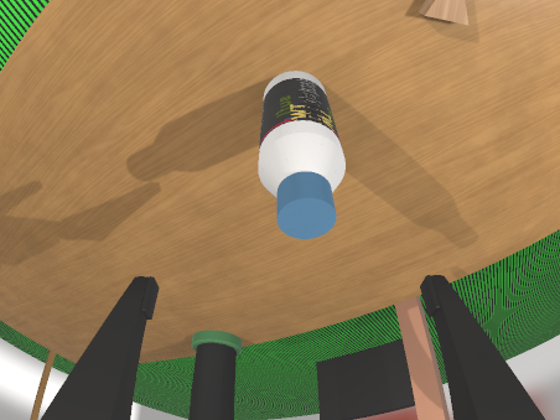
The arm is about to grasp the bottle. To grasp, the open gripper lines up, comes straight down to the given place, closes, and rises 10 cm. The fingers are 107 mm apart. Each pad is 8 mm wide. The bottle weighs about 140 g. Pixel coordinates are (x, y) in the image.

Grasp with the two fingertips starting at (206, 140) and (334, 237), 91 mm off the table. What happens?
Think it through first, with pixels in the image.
Way in: clear.
The fingers overlap it by 10 mm from their tips.
They meet a corner or a slope.
That's too steep for friction to hold.
Answer: It slips out as the fingers close.
